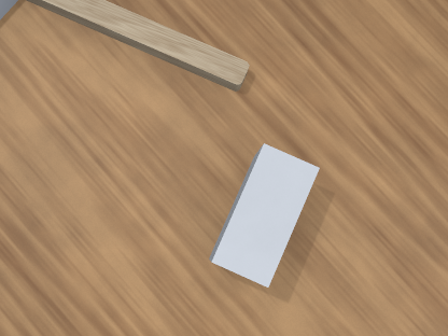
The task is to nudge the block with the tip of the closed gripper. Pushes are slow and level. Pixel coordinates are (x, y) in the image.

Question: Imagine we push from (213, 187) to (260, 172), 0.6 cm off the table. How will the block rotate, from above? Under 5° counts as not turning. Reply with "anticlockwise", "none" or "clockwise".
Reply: clockwise
